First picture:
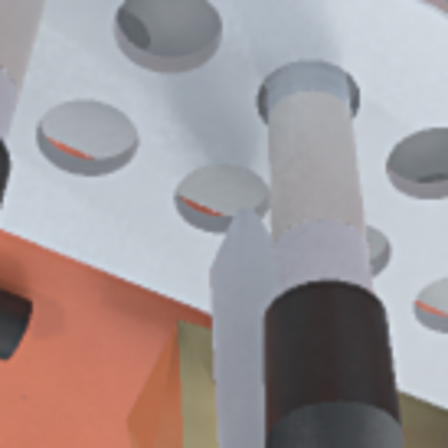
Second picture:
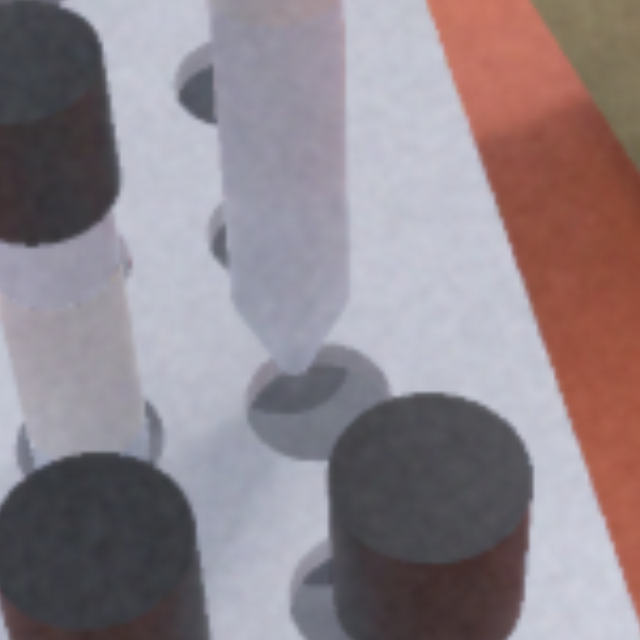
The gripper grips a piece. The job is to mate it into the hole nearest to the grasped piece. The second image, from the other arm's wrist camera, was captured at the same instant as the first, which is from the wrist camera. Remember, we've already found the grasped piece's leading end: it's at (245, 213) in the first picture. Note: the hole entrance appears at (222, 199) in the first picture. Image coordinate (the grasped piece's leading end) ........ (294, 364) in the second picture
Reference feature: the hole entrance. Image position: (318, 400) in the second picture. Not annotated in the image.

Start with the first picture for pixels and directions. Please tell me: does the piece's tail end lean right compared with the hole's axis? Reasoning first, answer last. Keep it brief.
Tip at (245, 213)
20 mm back along its center line: (257, 346)
If it were straight, that would be at (244, 339)
The difference has a component of 12.5 px right
At about 8.49 px/mm, that's 12.5 / 8.49 = 1.5 mm
Its tail end leans asin(1.5 / 20) = 4° that way, so its tip points left
=> Yes

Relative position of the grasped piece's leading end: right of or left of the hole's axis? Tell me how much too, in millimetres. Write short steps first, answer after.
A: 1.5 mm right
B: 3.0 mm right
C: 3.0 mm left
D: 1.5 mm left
Tip at (245, 213), hole at (222, 199)
Gap along the axis ≈ 2.5 mm
Pushed straight in, it lands at (245, 199)
Its miss has a component of 22.4 px right
Scale that way ≈ 7.41 px/mm
Offset = 22.4 / 7.41 = 3.0 mm
=> B

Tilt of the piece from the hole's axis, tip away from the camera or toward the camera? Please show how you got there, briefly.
If it were straight, the piece would be seen about 46° from end-on
It's seen about 50° from end-on
Its tail end leans 50 - 46 = 4° away from the camera, so its tip points toward the camera
=> Toward

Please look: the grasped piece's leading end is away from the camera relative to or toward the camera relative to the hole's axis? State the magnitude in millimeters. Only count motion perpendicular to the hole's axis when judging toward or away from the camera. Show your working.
The first picture: tip at (245, 213), hole at (222, 199)
The second picture: tip at (294, 364), hole at (318, 400)
Let g be the gap along the axis, d the offset away from the first picture's camera, and s the offset to the right in the first picture
s ≈ 3.0 mm
In the first picture it looks 1.8 mm out along the axis: 0.71 g + 0.7 d - 0.01 s = 1.8
In the second picture it looks -1.9 mm across the axis (right is positive): 0.76 d - 0.65 s = -1.9
Solving: g = 2.5 mm, d = 0.1 mm
=> 0.1 mm away
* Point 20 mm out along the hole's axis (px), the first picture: (219, 321)
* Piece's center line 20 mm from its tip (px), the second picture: (285, 197)
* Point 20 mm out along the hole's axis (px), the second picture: (311, 255)
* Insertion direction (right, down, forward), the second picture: [0.03, 0.64, 0.77]
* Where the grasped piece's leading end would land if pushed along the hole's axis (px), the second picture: (295, 381)

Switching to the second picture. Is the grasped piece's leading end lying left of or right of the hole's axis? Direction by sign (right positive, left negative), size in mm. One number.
-1.9

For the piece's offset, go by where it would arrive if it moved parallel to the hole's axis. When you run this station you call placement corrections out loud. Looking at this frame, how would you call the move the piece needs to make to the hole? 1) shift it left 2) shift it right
2
